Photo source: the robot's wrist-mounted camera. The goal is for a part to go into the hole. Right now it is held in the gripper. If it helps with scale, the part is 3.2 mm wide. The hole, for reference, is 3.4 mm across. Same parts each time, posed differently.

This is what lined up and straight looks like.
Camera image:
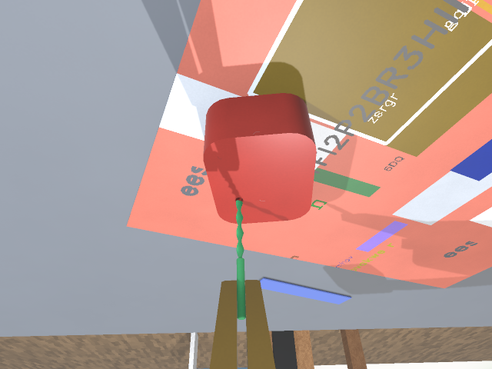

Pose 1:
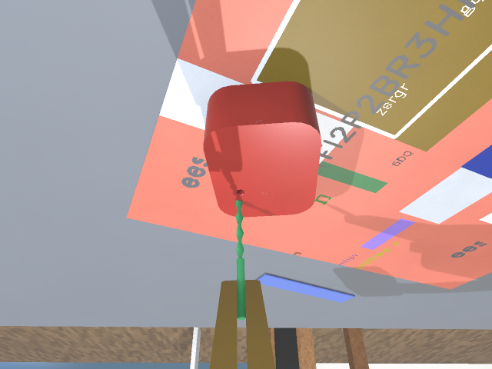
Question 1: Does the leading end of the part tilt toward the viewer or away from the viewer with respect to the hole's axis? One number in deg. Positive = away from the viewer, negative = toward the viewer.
1

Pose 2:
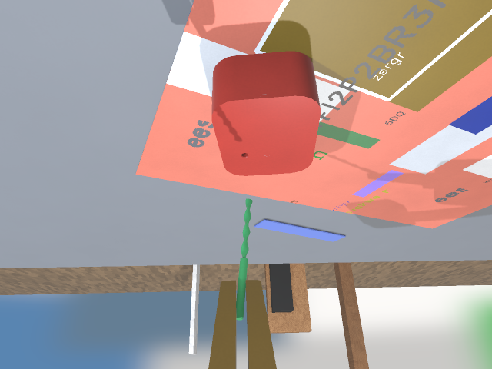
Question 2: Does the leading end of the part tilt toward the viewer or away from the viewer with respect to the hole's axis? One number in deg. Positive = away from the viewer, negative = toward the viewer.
9

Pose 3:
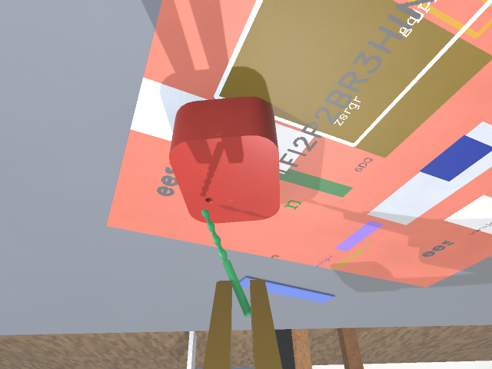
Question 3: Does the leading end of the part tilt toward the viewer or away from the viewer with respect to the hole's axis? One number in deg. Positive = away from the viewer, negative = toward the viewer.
8
